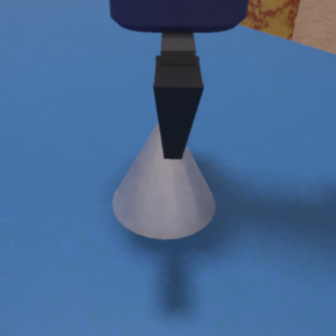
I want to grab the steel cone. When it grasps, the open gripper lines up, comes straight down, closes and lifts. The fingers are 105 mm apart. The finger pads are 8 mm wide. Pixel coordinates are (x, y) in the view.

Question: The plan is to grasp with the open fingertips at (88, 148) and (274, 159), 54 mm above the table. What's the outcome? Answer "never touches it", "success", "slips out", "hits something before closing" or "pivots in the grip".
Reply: never touches it
